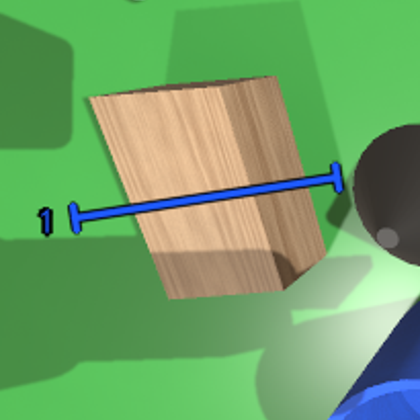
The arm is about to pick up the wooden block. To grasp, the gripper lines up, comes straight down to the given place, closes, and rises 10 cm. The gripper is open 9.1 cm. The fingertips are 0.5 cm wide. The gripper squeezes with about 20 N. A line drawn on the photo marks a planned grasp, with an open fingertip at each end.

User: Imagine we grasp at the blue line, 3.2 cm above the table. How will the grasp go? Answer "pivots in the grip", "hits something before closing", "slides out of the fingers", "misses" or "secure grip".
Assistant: secure grip
